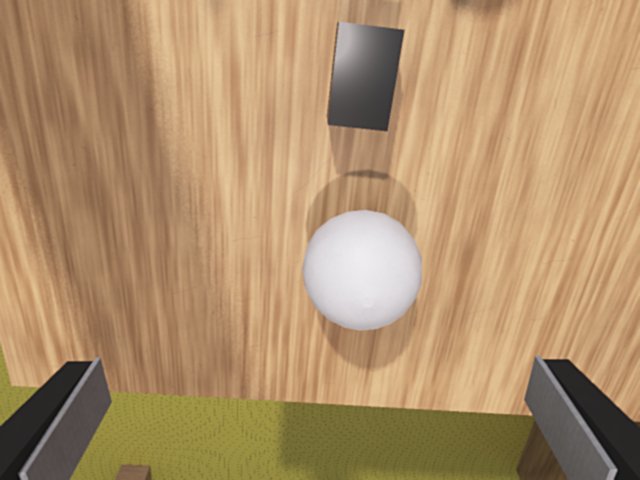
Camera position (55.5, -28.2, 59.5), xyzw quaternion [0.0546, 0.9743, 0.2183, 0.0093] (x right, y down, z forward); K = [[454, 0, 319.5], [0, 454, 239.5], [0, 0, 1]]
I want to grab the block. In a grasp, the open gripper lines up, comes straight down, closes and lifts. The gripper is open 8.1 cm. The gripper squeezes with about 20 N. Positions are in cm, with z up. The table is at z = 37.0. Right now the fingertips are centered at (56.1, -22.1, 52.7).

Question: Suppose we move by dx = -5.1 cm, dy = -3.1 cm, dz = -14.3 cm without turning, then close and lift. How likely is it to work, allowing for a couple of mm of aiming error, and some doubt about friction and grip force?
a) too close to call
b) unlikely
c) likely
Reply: a

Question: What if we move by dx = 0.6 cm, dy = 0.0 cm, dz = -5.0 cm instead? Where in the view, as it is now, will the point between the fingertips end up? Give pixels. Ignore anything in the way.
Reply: (297, 260)

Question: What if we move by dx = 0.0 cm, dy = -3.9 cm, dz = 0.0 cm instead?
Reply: (290, 188)
